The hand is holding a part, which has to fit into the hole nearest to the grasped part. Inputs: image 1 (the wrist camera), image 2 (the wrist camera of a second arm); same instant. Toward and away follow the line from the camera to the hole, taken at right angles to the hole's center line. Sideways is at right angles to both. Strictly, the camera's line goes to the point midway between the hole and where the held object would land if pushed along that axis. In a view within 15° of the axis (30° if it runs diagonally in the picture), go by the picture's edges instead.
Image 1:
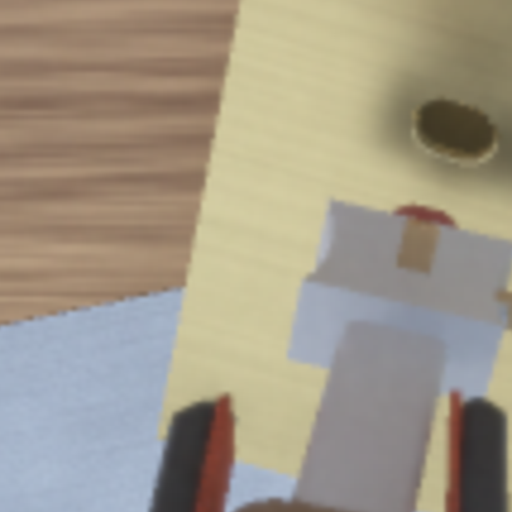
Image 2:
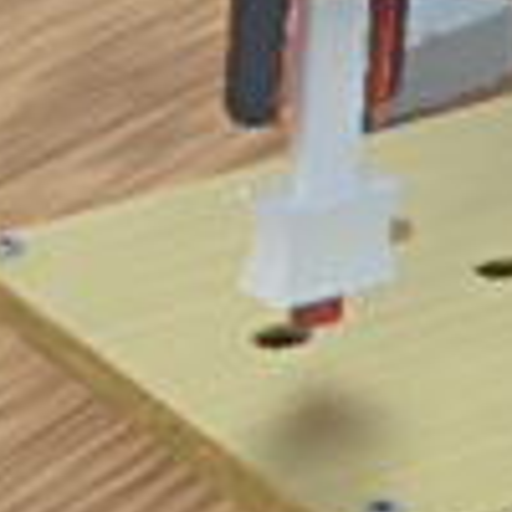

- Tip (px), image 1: [423, 227]
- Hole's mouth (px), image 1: [454, 132]
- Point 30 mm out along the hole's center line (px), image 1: [385, 326]
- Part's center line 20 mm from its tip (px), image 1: [389, 363]
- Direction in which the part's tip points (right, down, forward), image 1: [0.03, -0.55, 0.84]
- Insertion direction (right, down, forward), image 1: [0.08, -0.54, 0.84]
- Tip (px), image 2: [315, 318]
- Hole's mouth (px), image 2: [281, 335]
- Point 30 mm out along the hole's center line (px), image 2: [281, 114]
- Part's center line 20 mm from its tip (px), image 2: [323, 166]
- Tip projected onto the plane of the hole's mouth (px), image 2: [315, 358]
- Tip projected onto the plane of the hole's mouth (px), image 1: [435, 195]
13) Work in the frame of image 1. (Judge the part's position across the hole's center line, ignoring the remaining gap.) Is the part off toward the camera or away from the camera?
away from the camera
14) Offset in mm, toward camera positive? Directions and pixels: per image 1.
-7.7 mm
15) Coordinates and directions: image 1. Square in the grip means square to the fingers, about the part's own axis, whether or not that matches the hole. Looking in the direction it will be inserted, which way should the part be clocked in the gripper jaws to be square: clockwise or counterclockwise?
Counterclockwise
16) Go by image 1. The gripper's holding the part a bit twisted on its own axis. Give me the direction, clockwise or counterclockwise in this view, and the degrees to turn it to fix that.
Counterclockwise, 12°
